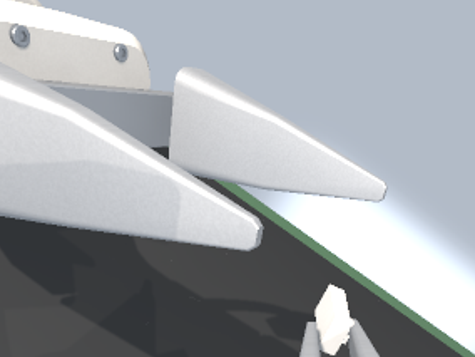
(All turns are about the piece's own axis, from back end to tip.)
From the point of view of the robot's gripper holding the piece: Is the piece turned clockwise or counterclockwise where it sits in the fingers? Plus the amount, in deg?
Clockwise, 28°

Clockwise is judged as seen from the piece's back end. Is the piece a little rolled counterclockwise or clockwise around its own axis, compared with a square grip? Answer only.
Clockwise

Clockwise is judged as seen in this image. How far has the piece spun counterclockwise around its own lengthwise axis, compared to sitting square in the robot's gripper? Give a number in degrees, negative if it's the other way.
-28

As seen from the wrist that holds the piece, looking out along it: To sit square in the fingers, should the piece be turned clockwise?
No
